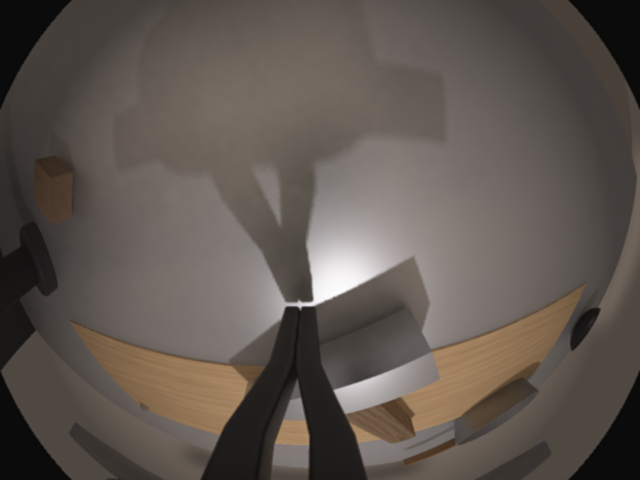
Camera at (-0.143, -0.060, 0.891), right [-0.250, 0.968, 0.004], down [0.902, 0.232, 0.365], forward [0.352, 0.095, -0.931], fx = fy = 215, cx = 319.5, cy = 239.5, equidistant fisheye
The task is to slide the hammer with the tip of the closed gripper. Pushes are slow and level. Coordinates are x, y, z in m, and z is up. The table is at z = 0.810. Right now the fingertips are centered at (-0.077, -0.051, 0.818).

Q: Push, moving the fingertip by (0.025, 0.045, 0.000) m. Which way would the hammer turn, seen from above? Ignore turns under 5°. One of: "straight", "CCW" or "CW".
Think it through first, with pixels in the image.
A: The push goes from (301, 317) to (371, 361).
In the image, it goes mostly right.
The center of mass is at (344, 383). Projected to the push's height, it's at (343, 373).
The push's line passes above the center of mass.
Pushing right, above the center of mass, turns it clockwise.
Answer: CW
